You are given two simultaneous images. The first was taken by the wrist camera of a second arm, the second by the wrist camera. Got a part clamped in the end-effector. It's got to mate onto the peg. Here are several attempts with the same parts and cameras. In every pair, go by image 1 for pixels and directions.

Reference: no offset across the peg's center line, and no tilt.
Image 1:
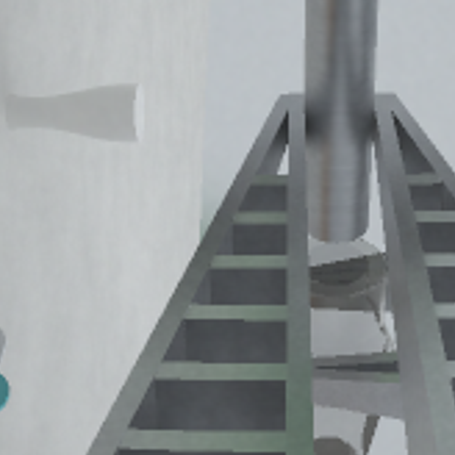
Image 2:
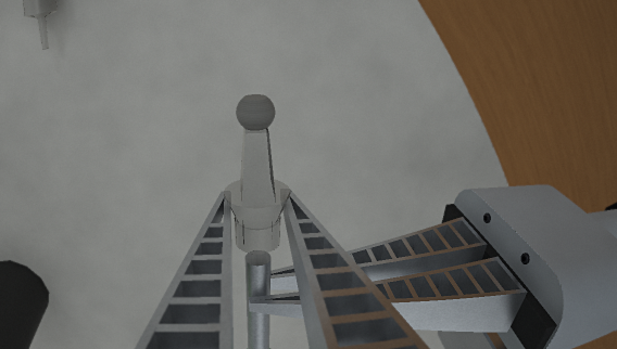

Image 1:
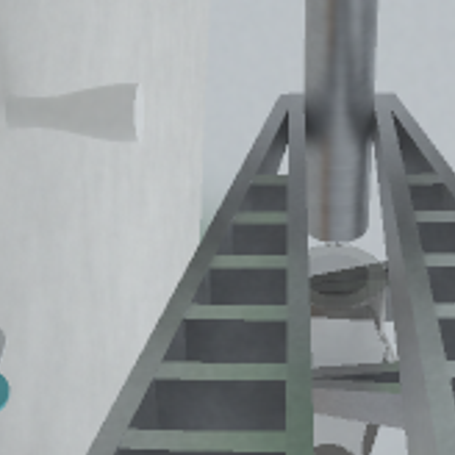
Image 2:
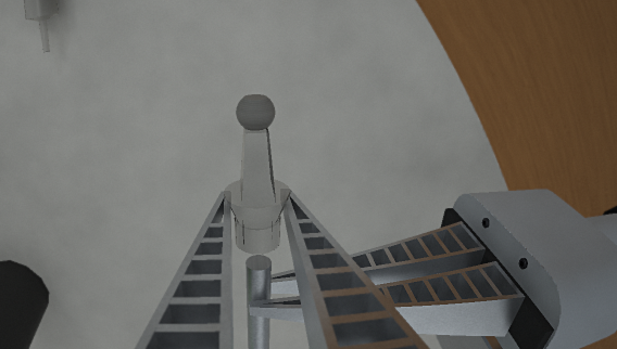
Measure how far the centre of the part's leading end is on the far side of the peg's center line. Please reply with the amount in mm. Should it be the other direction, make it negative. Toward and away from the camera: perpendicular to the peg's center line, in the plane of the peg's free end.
0.2
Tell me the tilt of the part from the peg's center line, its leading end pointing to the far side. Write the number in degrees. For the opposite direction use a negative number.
0
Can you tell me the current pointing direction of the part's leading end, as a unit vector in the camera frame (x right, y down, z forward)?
[0.00, -0.89, -0.45]

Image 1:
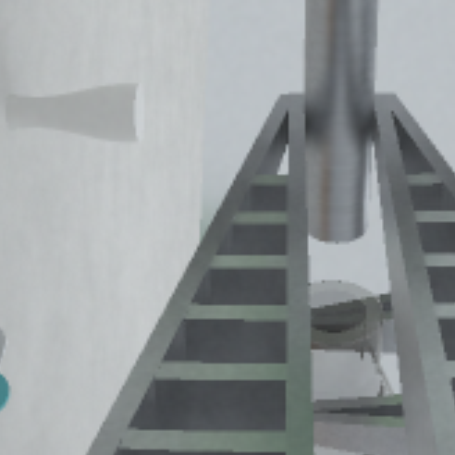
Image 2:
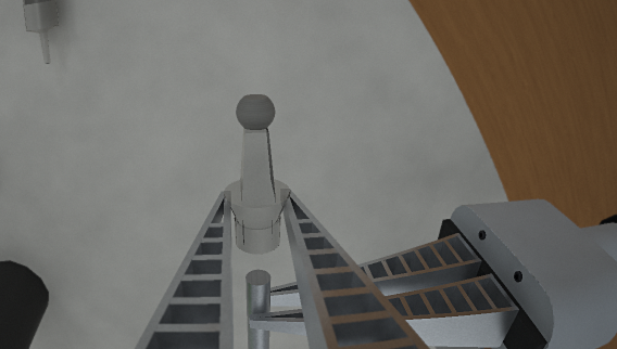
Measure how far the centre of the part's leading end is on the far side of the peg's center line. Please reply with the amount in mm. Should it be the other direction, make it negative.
0.0
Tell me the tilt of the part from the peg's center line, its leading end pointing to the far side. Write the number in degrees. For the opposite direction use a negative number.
0
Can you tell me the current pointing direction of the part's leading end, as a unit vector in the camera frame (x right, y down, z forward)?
[0.00, -0.89, -0.45]

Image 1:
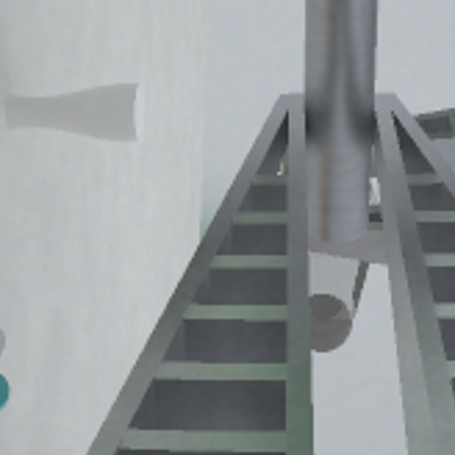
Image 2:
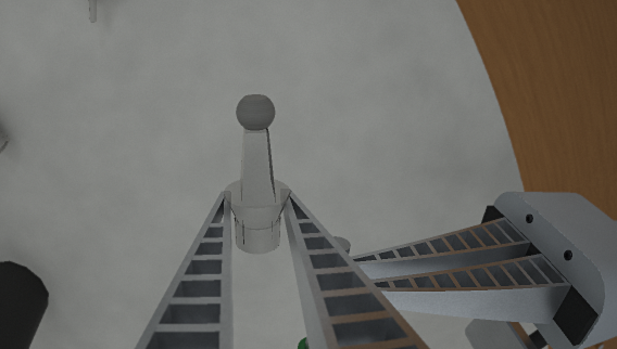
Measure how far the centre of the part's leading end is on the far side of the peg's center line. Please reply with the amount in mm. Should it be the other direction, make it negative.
30.7
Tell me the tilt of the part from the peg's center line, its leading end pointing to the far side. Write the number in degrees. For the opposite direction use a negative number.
-4
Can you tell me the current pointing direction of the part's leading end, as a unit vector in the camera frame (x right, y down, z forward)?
[0.00, -0.86, -0.51]

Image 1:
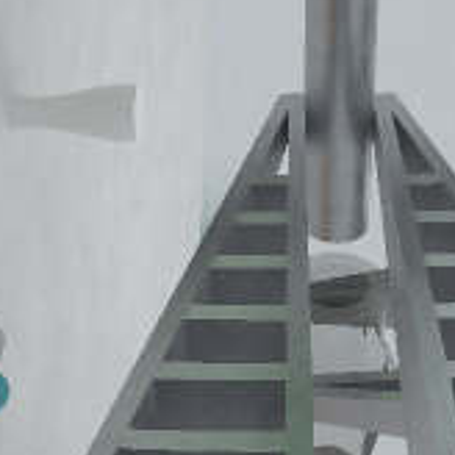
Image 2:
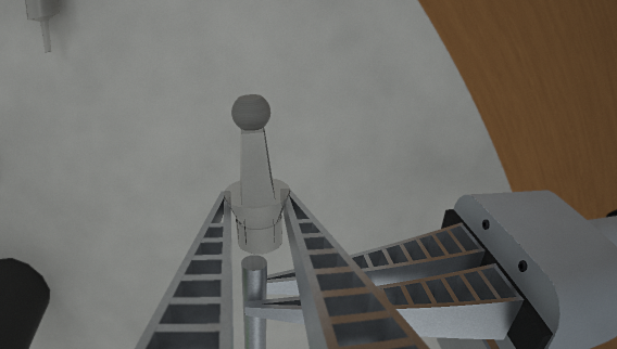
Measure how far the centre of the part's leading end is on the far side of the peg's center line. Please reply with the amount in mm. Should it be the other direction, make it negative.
-2.4
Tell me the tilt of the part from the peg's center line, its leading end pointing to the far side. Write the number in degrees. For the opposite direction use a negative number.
-3
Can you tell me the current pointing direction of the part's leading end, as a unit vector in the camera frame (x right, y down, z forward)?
[0.00, -0.87, -0.49]
